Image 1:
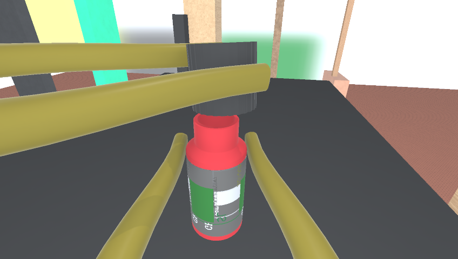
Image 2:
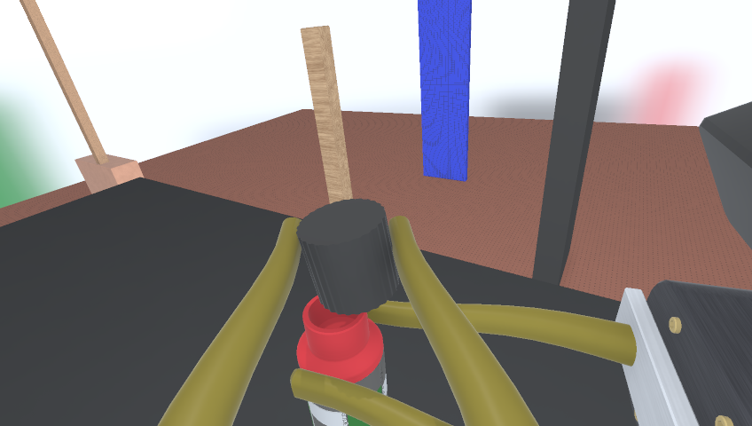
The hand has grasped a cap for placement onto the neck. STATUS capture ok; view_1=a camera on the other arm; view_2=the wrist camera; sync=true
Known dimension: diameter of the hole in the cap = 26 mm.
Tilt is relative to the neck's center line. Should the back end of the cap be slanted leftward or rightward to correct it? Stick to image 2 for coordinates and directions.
It should be slanted rightward.
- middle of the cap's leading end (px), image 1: (224, 106)
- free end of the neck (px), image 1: (216, 118)
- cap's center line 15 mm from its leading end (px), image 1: (223, 74)
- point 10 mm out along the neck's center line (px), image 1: (216, 100)
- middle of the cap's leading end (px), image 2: (358, 285)
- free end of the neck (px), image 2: (334, 309)
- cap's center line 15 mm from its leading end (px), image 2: (349, 252)
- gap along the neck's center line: 10.7 mm
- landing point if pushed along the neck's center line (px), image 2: (361, 307)
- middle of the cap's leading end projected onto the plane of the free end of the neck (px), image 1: (224, 126)
